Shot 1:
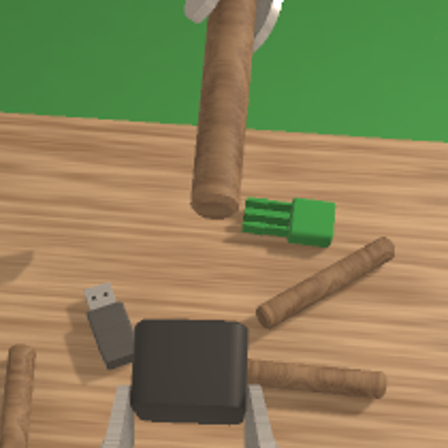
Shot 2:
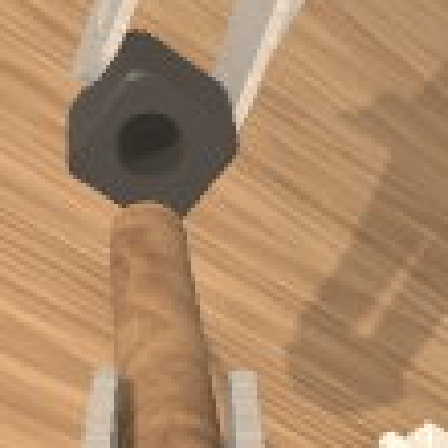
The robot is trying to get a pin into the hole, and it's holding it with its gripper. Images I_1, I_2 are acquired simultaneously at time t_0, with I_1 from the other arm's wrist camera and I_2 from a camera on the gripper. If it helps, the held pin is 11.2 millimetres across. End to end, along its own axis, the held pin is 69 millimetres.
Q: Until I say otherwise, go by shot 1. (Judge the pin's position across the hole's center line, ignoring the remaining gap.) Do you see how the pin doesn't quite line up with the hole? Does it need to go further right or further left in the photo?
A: It needs to go further left.
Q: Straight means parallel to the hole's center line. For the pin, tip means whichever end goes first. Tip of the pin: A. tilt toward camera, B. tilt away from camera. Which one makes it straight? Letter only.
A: A
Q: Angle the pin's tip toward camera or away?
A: toward
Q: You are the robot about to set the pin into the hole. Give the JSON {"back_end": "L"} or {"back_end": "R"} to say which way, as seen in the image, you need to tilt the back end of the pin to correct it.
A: {"back_end": "L"}
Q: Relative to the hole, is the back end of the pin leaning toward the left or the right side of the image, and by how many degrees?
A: Toward the right side, 3 degrees
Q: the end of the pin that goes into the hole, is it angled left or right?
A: left
